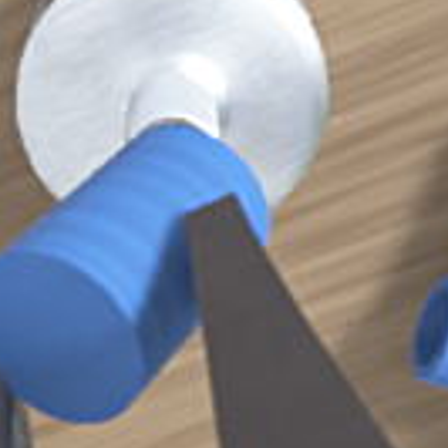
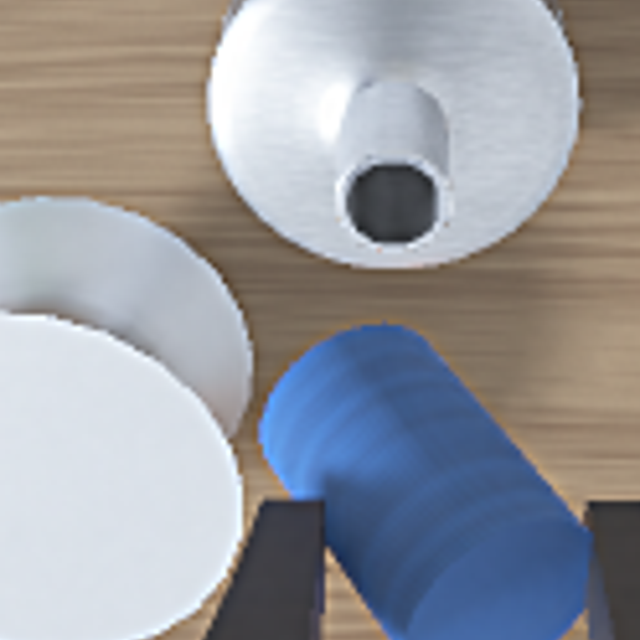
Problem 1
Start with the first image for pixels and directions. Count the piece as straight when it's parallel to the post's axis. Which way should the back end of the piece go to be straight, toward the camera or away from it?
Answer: Toward the camera, by 6°.
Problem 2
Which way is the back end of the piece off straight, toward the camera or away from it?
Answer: Away from the camera, by 6°.
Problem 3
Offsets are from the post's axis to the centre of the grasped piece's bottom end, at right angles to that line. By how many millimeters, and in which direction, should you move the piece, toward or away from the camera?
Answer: 5.9 mm away from the camera
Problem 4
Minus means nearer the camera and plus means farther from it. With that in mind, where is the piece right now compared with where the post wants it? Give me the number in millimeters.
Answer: -5.9 mm
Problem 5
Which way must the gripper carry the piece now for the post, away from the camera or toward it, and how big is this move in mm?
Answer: Away from the camera, 5.9 mm.
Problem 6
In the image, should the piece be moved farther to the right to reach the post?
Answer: No
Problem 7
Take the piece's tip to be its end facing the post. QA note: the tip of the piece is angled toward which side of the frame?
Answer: Right
